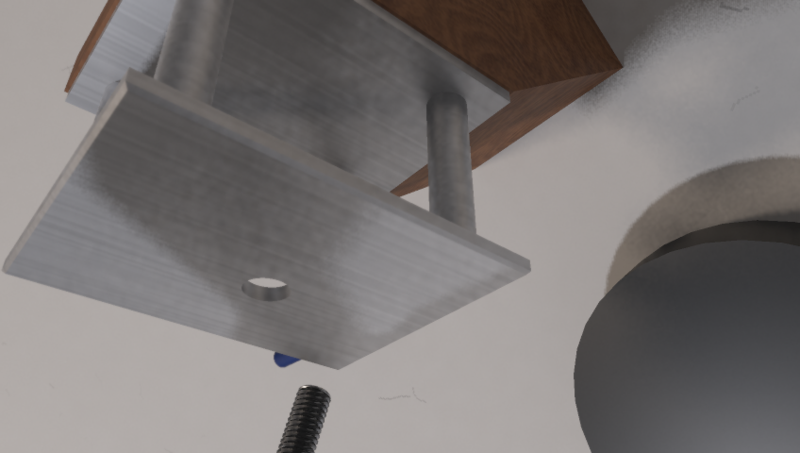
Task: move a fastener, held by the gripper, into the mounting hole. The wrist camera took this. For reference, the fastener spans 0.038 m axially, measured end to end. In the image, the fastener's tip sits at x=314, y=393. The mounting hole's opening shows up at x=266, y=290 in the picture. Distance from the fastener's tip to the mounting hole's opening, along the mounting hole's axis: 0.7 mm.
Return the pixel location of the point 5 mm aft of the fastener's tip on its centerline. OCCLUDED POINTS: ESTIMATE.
x=304, y=425
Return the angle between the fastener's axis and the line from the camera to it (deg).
63°
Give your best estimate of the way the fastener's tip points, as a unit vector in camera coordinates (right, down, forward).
[0.20, -0.71, 0.68]
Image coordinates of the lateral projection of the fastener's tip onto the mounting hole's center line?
x=265, y=296
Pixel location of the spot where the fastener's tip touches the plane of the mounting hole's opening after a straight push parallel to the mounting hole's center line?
x=315, y=388
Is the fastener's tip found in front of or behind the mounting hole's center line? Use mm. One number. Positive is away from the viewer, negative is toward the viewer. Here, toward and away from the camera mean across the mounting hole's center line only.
28.8
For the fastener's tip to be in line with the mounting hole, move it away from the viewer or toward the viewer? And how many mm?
toward, 28.8 mm
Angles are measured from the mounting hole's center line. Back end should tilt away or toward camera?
away
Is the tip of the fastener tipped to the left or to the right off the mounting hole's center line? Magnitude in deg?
right, 13°
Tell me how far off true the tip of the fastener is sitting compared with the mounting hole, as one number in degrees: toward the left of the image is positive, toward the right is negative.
-13°
